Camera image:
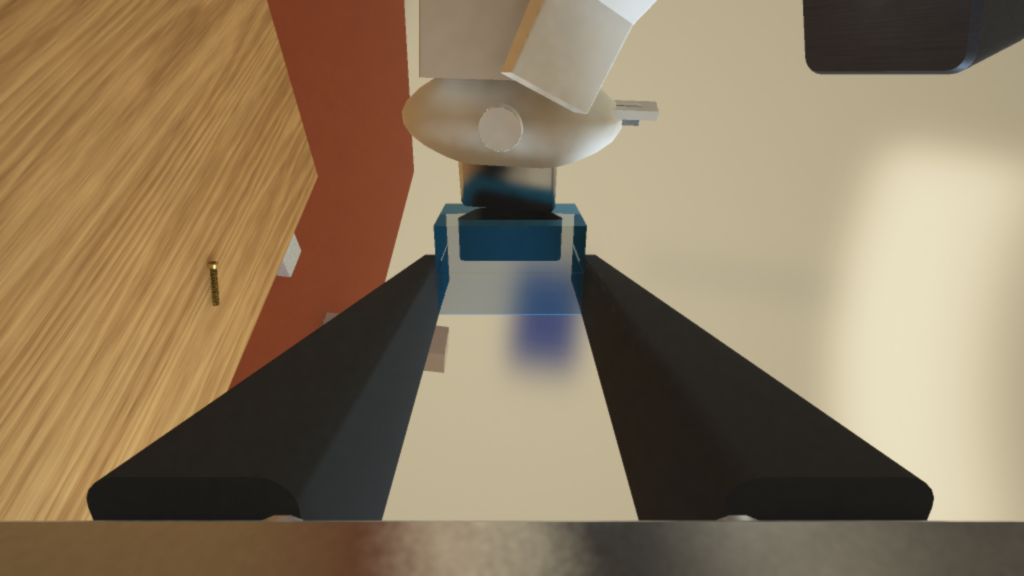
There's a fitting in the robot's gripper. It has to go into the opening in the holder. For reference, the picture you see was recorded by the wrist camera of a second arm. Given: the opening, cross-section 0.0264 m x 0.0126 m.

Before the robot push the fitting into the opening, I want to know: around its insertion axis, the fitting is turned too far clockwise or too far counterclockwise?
Too far clockwise

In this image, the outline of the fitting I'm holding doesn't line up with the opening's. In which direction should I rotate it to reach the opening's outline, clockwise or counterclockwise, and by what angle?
Counterclockwise, 11°.

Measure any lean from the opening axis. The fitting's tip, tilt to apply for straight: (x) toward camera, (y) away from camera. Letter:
x

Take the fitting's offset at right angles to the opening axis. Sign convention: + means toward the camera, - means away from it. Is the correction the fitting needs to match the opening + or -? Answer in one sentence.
The correction is +.

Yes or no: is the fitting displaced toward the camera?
No
